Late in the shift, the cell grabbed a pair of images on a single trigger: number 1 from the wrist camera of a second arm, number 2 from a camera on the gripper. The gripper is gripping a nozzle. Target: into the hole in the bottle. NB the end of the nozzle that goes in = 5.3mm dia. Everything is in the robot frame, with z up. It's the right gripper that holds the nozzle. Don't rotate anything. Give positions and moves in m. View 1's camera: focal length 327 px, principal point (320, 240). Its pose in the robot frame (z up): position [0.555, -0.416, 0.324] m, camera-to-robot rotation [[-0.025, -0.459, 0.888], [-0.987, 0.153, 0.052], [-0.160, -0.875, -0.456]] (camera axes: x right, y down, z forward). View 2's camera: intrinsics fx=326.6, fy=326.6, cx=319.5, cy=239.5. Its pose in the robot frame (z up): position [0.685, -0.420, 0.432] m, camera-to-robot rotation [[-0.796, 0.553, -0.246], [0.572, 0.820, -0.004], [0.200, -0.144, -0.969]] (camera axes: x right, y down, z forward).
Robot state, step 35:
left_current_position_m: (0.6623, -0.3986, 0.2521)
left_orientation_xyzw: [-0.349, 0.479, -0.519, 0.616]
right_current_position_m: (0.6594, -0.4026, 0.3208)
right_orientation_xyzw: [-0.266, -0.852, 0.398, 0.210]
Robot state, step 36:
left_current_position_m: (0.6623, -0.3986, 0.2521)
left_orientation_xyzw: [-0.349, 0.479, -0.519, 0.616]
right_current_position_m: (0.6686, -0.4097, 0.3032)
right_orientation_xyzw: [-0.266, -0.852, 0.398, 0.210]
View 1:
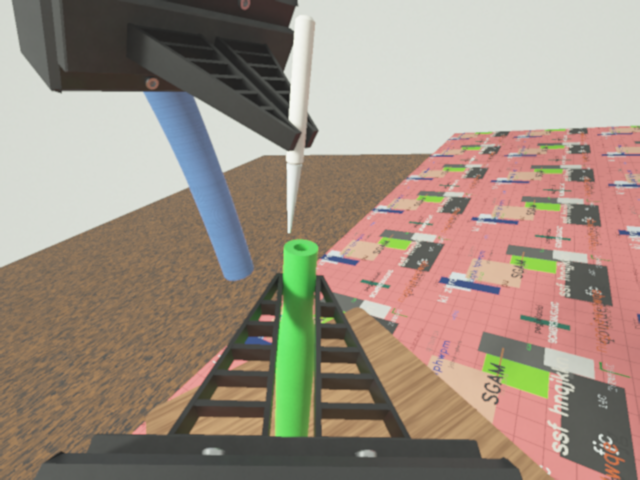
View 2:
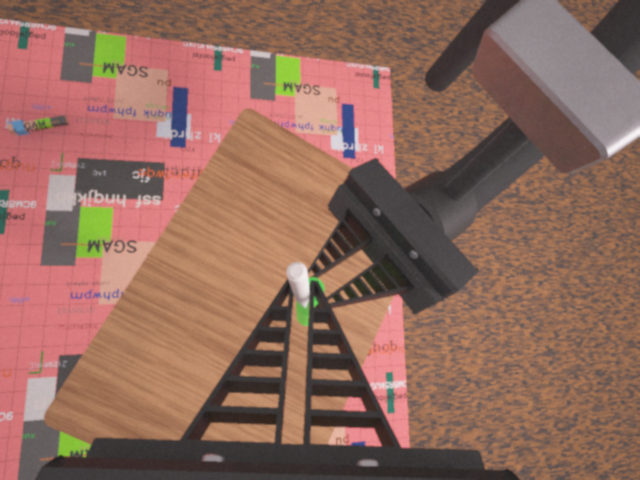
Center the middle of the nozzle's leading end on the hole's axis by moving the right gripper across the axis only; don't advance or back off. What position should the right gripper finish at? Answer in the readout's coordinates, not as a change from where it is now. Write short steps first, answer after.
Now at (0.6686, -0.4097, 0.3032)
Move by (-0.0083, -0.0048, -0.0011)
x: 0.6686 - 0.0083 = 0.6603
y: -0.4097 - 0.0048 = -0.4145
z: 0.3032 - 0.0011 = 0.3021
Final answer: (0.6603, -0.4145, 0.3021)
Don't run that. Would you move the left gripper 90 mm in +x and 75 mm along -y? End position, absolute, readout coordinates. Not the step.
(0.7523, -0.4736, 0.2521)
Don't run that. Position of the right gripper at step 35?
(0.6594, -0.4026, 0.3208)
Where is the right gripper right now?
(0.6686, -0.4097, 0.3032)
